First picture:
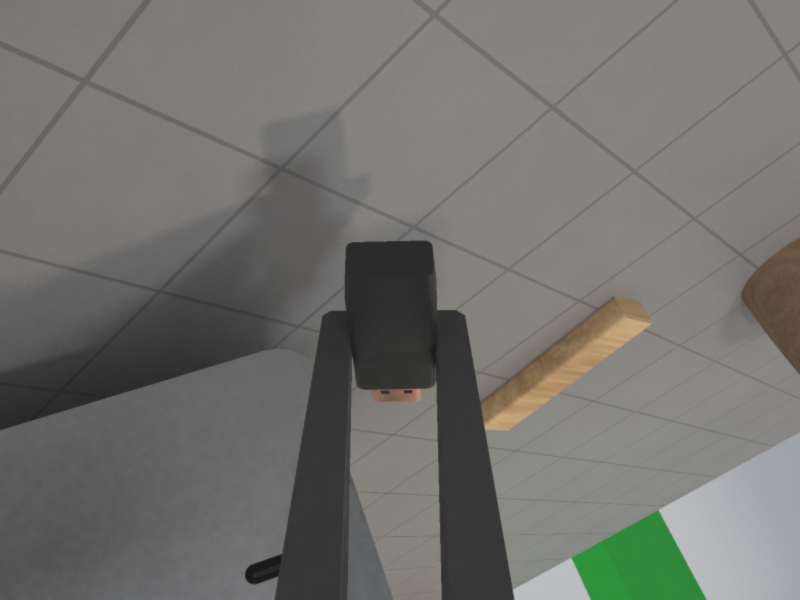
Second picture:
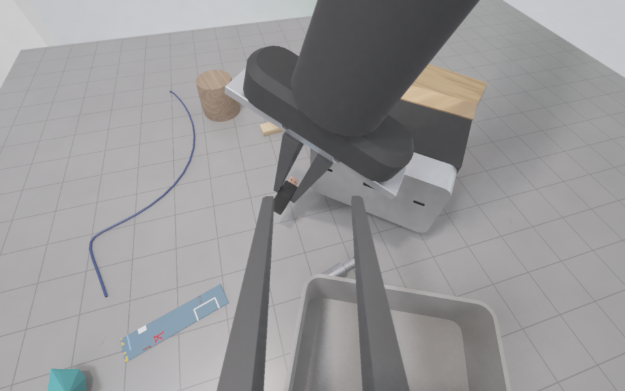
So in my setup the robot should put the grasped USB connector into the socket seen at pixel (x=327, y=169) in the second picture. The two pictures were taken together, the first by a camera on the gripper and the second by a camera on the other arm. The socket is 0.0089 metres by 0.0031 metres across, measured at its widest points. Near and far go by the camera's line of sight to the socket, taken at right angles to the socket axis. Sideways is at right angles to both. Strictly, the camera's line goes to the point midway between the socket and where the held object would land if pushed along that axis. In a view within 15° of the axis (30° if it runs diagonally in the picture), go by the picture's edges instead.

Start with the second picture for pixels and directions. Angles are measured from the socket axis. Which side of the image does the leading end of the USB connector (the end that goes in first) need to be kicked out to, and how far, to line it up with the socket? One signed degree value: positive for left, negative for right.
-2°
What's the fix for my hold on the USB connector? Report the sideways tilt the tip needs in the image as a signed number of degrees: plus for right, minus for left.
2°
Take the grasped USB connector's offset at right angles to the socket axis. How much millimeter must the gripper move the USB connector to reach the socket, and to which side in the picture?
19.0 mm to the right
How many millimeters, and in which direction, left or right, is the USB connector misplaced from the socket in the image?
19.0 mm, left
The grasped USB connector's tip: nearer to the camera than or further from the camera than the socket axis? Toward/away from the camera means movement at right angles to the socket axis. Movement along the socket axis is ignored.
Further
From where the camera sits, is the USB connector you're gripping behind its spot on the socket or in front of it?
Behind
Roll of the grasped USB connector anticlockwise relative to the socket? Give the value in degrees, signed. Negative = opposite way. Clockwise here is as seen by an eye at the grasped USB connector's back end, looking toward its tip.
-19
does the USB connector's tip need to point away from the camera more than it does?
yes
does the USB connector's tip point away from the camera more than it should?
no
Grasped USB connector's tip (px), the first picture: (397, 395)
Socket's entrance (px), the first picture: (273, 567)
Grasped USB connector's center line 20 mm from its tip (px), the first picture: (393, 324)
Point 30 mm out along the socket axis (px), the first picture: (242, 503)
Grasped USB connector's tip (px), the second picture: (294, 178)
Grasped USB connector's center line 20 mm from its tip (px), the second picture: (283, 196)
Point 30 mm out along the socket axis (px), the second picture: (311, 196)
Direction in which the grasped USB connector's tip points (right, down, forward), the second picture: [0.42, -0.77, 0.47]
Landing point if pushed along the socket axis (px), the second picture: (299, 171)
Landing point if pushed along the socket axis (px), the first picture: (397, 417)
